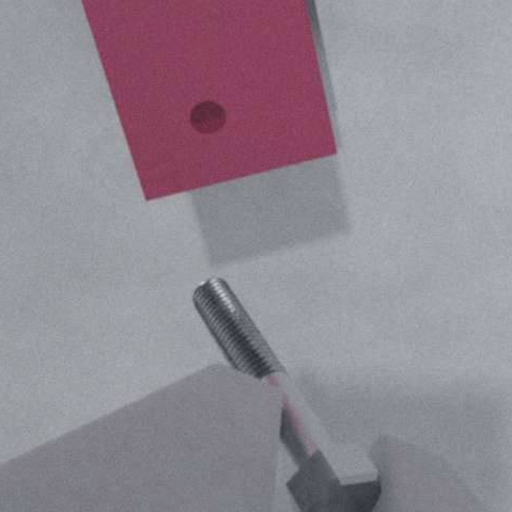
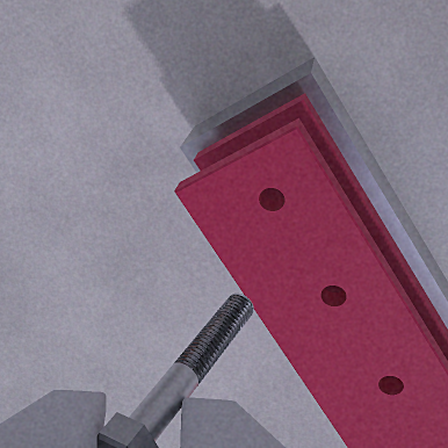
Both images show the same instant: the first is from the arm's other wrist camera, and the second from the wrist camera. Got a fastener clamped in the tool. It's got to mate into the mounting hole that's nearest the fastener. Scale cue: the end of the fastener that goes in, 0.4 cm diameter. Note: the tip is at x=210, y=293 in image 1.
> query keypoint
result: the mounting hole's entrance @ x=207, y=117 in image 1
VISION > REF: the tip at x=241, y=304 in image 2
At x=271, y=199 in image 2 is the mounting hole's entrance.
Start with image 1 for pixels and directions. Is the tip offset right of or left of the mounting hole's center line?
left

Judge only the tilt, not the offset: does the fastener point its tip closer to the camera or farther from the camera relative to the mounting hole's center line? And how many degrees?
closer, 3 degrees

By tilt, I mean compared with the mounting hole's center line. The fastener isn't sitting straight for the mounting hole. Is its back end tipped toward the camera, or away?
Away

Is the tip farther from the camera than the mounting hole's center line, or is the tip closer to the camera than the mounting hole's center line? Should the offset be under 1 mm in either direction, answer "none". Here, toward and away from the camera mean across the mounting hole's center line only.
farther

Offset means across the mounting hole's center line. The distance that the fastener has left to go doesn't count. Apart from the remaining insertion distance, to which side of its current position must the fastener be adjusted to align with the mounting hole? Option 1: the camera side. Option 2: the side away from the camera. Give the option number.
1

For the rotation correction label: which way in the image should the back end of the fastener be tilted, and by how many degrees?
Left, 18°

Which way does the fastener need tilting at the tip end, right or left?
Right
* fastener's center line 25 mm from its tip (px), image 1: x=322, y=472
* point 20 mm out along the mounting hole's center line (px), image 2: x=258, y=249
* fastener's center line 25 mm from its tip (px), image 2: x=137, y=434
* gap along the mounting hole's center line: 39.8 mm
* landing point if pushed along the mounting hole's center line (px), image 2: x=273, y=188
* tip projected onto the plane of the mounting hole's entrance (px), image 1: x=200, y=132
